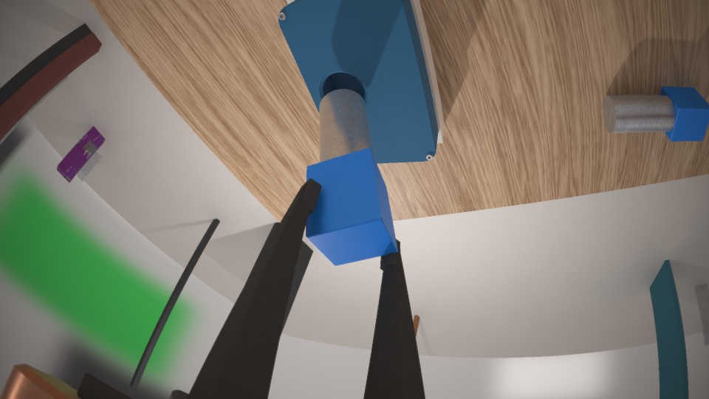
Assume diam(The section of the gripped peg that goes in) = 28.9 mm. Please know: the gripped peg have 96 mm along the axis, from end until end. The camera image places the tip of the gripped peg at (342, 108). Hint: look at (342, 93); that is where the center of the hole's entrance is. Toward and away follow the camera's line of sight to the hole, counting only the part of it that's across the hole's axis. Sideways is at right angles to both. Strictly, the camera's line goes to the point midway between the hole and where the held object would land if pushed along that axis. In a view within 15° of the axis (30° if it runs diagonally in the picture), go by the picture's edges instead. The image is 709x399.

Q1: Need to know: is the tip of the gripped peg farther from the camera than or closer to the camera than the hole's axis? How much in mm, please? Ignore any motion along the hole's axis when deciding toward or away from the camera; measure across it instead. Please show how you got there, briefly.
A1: Tip at (342, 108), hole at (342, 93)
Gap along the axis ≈ 12.8 mm
Pushed straight in, it lands at (348, 97)
Its miss has a component of 1.3 px farther from the camera
Scale that way ≈ 1.22 px/mm
Offset = 1.3 / 1.22 = 1.1 mm
So: 1.1 mm farther
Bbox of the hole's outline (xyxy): [321, 73, 364, 111]
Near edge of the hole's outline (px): (352, 77)
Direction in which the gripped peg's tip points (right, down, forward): [-0.08, -0.80, 0.60]
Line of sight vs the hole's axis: 36°
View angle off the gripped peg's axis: 36°
